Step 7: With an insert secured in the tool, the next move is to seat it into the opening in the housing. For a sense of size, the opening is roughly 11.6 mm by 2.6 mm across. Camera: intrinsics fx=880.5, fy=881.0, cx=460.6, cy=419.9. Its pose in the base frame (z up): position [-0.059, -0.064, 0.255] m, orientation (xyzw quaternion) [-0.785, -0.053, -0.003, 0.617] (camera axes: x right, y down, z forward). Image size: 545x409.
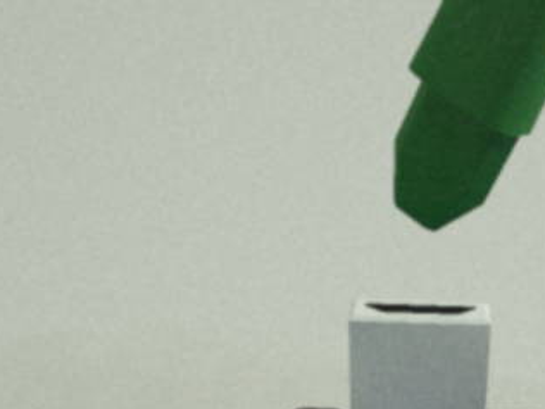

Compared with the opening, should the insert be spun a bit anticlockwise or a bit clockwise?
anticlockwise
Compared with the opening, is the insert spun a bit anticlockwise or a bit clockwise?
clockwise
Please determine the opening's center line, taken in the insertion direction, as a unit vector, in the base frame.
[0.00, 0.26, -0.97]
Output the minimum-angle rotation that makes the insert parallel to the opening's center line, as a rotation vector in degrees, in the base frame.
[-4, -24, -6]
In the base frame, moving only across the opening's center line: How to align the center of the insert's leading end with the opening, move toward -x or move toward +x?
+x
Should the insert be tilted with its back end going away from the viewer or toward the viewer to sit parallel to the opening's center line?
Away
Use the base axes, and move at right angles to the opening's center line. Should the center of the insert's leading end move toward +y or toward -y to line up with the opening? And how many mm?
+y, 2.6 mm
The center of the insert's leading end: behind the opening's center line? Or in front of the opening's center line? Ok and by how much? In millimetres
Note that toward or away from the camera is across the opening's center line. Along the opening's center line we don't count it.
In front, 2.6 mm
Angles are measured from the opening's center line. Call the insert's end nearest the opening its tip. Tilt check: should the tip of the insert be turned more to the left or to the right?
right
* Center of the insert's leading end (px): (412, 217)
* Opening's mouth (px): (420, 309)
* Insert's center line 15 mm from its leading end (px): (486, 68)
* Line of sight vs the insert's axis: 68°
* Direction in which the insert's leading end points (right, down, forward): [-0.45, 0.72, 0.52]
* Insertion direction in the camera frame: [-0.05, 0.88, 0.48]
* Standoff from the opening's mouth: 10.2 mm
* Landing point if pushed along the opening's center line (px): (410, 318)
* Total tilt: 25°
